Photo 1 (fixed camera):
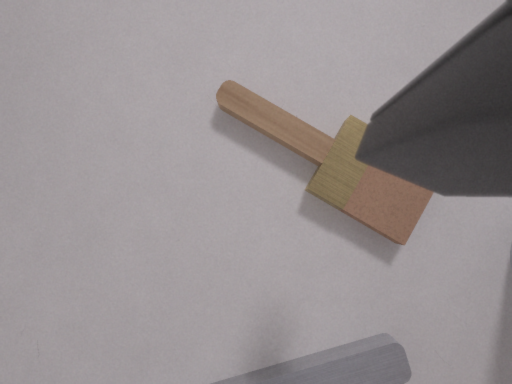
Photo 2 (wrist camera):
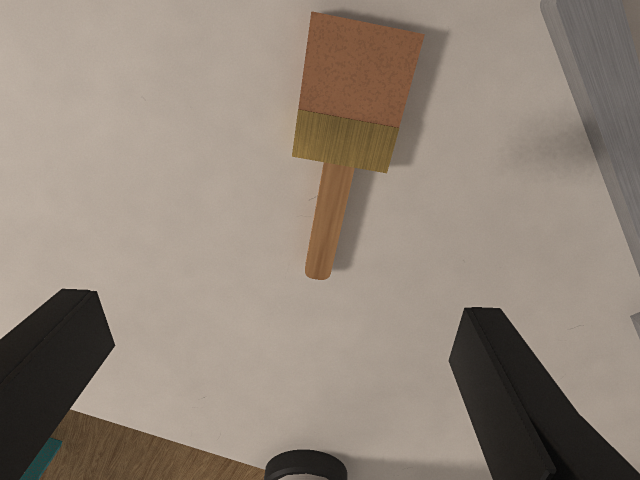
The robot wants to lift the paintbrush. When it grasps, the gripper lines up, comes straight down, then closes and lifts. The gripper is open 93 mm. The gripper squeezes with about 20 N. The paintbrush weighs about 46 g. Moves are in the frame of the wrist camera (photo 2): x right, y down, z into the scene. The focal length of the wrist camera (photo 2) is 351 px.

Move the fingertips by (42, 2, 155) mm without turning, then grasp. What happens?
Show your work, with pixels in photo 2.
Open fingertips: (299, 273) and (430, 278)
Their height above the table: 6 mm
Way in: clear.
The fingers overlap it by 6 mm from their tips.
Width at the pads: 17 mm
Once gripped, the pads press on it head-on.
Weight: about 46 g
Center of mass: (342, 145), 88 mm horizontally from the middle of where it's gripped
The pads can hold that.
Answer: It's held firmly, and lifts cleanly.

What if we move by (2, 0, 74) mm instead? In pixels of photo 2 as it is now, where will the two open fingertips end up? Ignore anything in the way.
(204, 284) and (398, 292)

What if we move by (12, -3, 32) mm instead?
(194, 290) and (454, 302)
